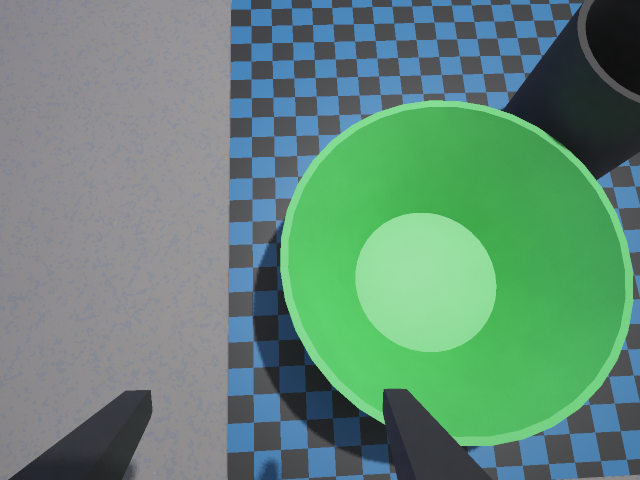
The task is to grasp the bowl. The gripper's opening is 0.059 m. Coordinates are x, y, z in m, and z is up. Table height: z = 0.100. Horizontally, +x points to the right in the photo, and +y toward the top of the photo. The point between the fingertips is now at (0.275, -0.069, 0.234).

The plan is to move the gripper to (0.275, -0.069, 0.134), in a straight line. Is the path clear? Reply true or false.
false
